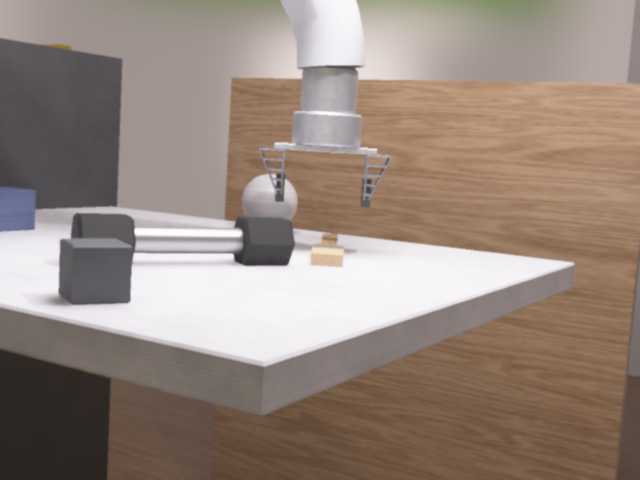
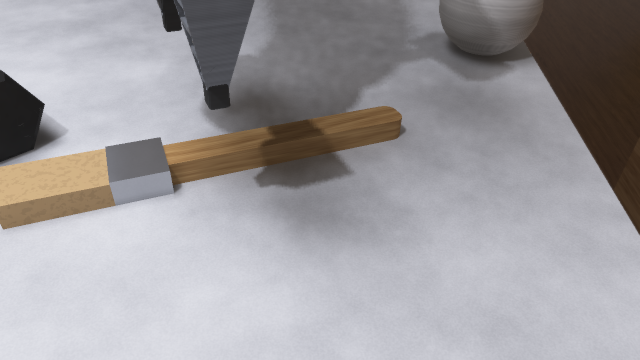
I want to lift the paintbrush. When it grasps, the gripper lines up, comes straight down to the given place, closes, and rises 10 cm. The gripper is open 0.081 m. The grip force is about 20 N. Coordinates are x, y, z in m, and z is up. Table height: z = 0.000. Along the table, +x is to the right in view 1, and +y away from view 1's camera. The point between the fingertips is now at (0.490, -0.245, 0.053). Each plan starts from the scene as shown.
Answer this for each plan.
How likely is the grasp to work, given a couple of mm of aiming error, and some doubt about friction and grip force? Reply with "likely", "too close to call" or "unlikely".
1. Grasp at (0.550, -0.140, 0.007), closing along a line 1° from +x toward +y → unlikely
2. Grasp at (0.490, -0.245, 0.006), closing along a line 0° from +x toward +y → likely
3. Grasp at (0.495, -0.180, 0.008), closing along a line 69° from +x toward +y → unlikely
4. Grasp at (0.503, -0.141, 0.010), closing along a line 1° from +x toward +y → too close to call
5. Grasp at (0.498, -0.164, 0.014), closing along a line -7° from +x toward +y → unlikely
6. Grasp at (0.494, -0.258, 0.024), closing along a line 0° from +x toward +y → unlikely
